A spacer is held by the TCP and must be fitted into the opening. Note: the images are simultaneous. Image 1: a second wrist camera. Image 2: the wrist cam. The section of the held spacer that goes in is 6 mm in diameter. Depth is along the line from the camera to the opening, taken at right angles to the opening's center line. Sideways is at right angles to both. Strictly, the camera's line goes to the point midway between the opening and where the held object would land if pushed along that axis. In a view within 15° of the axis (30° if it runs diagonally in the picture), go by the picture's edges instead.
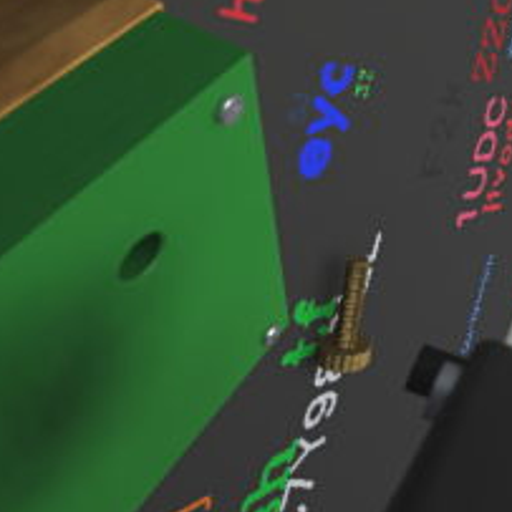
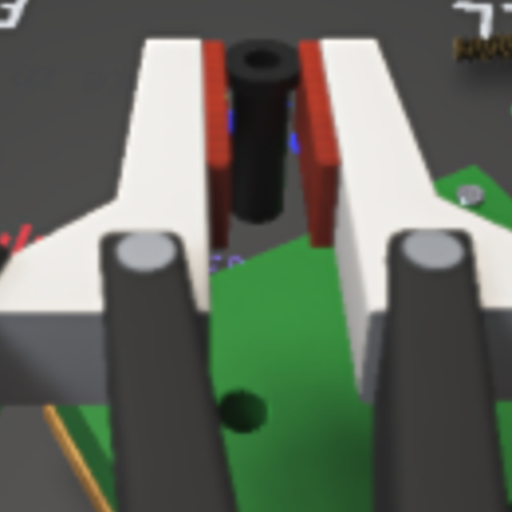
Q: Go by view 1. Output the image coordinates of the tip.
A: [414, 366]
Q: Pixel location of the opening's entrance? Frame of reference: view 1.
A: [142, 258]
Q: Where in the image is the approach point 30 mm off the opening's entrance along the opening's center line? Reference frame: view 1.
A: [364, 360]
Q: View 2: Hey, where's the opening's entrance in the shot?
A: [242, 410]
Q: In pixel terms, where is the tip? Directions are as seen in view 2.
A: [256, 206]
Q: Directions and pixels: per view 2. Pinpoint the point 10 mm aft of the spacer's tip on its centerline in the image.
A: [259, 133]
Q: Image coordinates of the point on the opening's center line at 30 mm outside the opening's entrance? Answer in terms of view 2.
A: [255, 257]
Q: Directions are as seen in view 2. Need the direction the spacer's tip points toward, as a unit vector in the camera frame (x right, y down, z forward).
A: [0.00, 0.80, 0.60]
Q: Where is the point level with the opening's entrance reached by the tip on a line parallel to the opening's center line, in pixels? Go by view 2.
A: [241, 393]
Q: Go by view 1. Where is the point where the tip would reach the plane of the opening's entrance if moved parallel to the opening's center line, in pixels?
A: [159, 249]
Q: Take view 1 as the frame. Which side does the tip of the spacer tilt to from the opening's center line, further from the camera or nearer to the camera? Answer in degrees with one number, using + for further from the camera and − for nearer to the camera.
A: -5
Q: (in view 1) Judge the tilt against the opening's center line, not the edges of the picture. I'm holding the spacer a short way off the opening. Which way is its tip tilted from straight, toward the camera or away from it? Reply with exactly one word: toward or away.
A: toward
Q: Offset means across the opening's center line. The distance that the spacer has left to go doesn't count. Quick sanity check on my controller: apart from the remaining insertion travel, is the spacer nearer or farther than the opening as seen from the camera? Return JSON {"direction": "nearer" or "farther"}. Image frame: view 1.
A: {"direction": "farther"}
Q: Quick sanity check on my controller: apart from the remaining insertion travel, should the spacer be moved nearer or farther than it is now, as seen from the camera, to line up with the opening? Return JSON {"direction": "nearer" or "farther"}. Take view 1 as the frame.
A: {"direction": "nearer"}
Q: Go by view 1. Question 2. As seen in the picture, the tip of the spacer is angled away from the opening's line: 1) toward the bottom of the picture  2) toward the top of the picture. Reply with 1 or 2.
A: 1
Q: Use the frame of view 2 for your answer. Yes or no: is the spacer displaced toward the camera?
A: No
